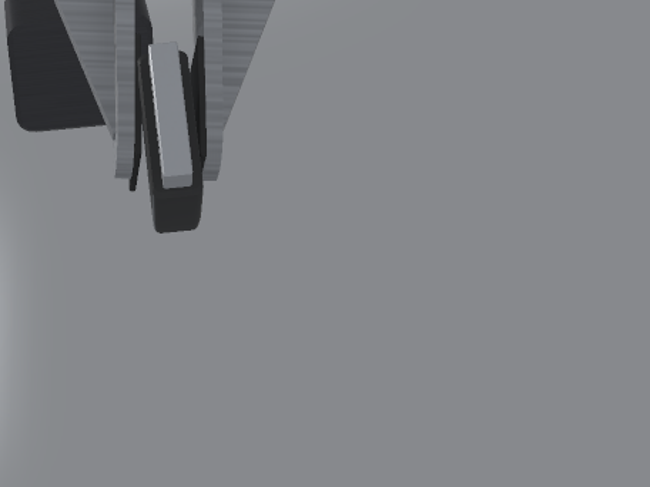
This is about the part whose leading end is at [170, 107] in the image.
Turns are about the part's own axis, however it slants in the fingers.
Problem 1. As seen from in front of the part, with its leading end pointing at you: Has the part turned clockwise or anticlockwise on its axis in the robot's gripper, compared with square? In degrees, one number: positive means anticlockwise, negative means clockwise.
6
